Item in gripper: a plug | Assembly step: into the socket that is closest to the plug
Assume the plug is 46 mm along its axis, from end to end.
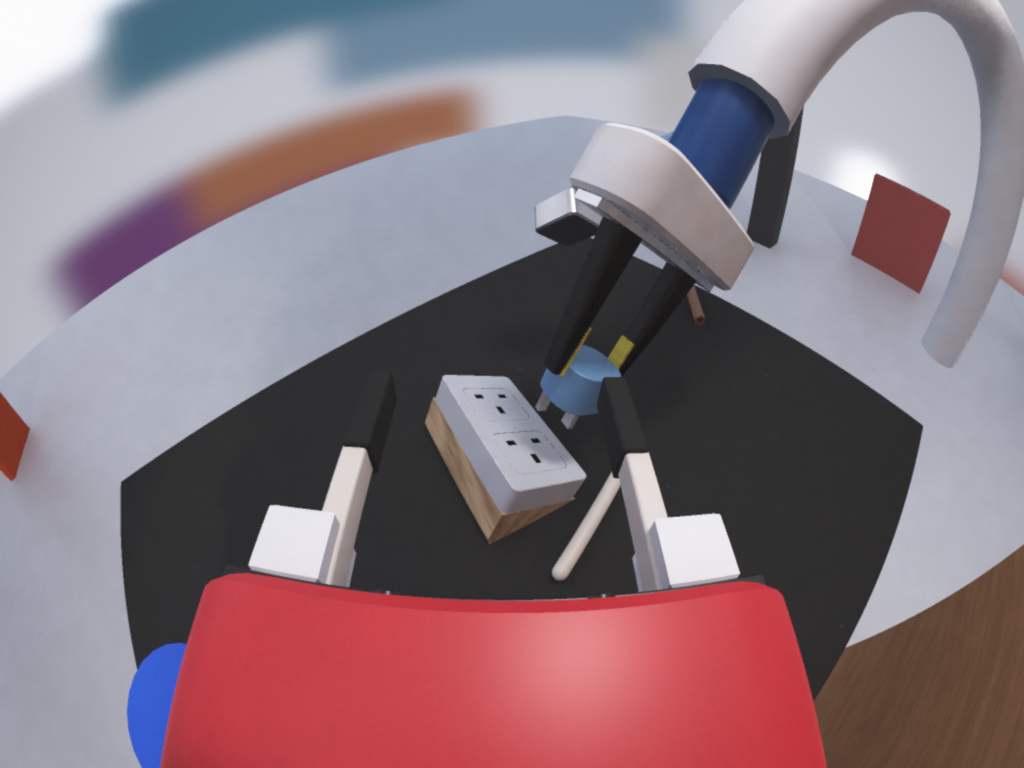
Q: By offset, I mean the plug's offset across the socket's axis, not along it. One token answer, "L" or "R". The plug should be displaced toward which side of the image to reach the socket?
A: L
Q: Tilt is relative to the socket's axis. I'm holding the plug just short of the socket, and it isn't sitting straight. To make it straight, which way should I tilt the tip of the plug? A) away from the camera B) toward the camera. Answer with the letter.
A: B
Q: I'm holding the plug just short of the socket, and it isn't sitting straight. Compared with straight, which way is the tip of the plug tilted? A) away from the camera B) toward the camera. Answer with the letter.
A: A
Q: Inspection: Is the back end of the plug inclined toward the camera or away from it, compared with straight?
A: The back end is inclined 3° toward the camera.
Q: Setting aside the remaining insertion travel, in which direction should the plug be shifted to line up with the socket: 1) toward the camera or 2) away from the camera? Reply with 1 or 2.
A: 1
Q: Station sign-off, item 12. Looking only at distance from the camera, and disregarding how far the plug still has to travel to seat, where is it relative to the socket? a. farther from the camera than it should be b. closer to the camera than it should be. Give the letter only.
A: a
